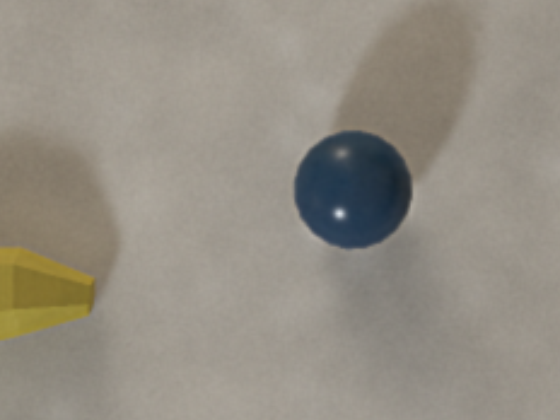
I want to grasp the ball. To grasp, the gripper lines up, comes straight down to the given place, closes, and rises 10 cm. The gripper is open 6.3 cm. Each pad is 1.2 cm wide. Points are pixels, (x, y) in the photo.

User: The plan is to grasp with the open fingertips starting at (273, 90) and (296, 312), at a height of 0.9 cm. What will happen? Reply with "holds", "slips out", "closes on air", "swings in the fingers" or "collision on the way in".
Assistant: slips out
